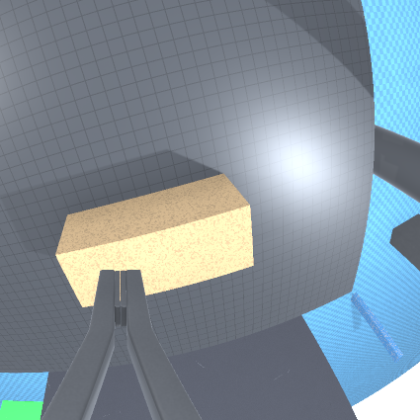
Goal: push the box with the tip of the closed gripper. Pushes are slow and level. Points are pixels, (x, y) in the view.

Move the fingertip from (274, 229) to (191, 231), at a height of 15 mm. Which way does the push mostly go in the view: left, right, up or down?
left

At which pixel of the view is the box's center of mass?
(156, 241)

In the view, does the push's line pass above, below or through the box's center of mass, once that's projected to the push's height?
Through it

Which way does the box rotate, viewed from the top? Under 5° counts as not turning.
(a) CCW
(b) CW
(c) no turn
c
